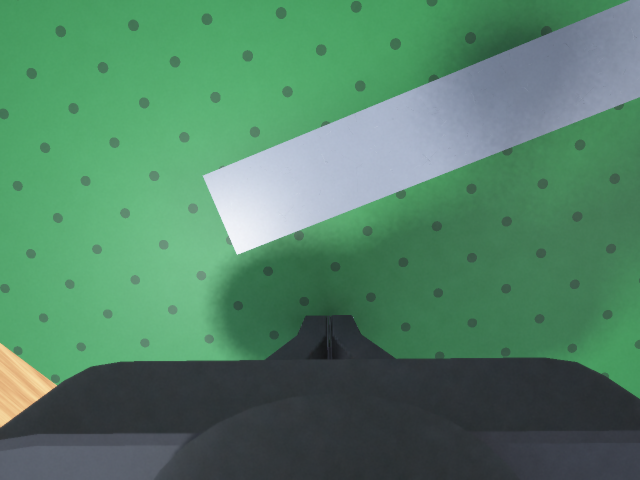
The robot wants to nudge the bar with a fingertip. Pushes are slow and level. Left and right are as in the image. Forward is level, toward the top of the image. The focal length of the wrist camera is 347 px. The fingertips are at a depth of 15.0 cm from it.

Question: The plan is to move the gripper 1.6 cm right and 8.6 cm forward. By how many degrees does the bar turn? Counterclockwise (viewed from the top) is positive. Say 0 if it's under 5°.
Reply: -24
